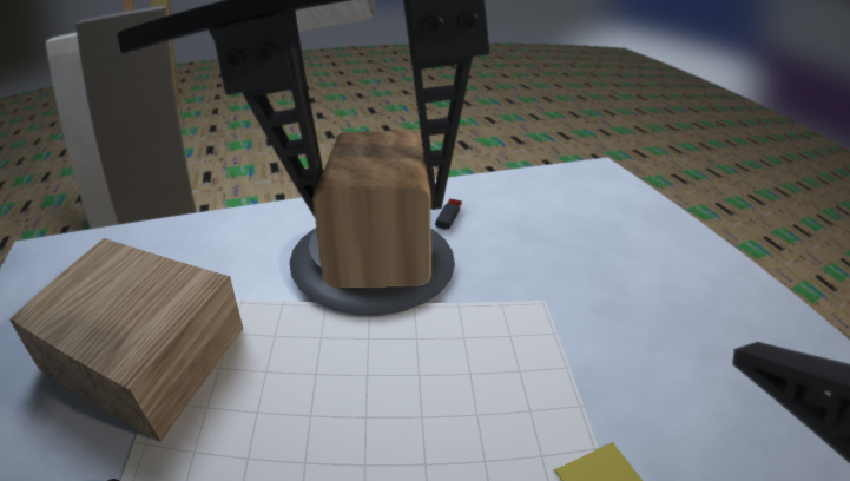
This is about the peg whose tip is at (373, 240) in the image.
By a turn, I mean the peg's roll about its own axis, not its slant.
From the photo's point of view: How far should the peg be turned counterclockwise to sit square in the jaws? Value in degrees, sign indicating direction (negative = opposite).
6.8
